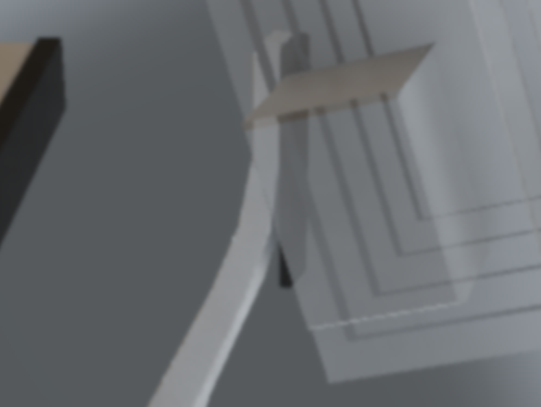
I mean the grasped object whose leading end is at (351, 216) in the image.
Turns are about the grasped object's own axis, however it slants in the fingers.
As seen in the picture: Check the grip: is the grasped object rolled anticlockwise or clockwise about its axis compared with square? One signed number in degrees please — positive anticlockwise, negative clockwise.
19

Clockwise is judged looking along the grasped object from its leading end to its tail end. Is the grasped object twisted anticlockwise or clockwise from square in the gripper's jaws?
Anticlockwise

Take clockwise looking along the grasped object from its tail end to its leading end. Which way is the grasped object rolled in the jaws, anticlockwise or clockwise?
Clockwise

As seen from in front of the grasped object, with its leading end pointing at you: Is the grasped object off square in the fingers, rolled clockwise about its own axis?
No
